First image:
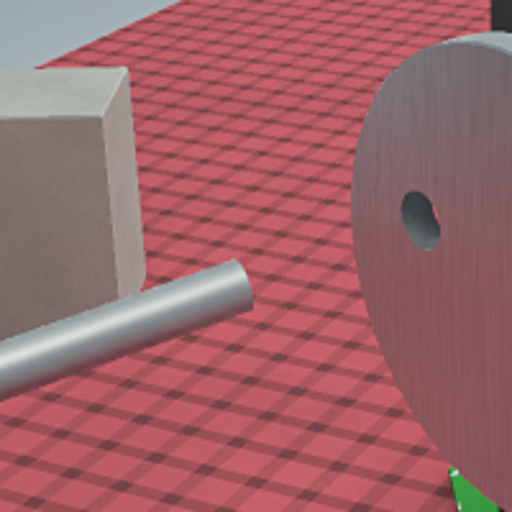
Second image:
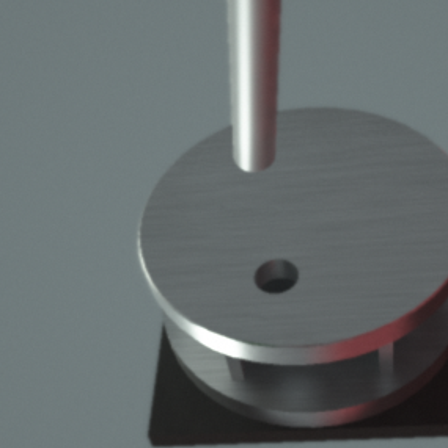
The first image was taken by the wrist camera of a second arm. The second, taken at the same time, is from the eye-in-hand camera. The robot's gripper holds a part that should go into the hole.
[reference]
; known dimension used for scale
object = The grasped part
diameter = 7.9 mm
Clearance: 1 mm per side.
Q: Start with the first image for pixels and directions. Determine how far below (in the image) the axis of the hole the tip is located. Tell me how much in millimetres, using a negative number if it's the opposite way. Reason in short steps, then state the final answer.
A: Tip at (243, 284), hole at (420, 220)
Gap along the axis ≈ 34.1 mm
Pushed straight in, it lands at (425, 221)
Its miss has a component of 3.0 px down in the image
Scale that way ≈ 6.35 px/mm
Offset = 3.0 / 6.35 = 0.5 mm
Answer: 0.5
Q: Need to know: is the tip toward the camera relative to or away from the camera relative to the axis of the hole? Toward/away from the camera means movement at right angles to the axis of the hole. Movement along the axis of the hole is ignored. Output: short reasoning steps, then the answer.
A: The first image: tip at (243, 284), hole at (420, 220)
The second image: tip at (254, 154), hole at (276, 276)
Let g be the gap along the axis, d the offset away from the first image's camera, and s the offset downward in the first image
s ≈ 0.5 mm
In the first image it looks 27.5 mm out along the axis: 0.83 g + 0.56 d = 27.5
In the second image it looks 23.4 mm out along the axis: 0.65 g - 0.71 d + 0.26 s = 23.4
Solving: g = 34.2 mm, d = -1.5 mm
Answer: Toward
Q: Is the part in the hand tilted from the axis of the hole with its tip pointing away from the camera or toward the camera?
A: Toward
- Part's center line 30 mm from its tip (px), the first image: (43, 356)
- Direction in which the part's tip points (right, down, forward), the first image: [0.87, -0.30, 0.38]
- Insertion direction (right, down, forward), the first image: [0.75, -0.24, 0.62]
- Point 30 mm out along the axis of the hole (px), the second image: (258, 175)
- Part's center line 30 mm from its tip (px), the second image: (254, 43)
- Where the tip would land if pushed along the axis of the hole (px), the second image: (275, 271)
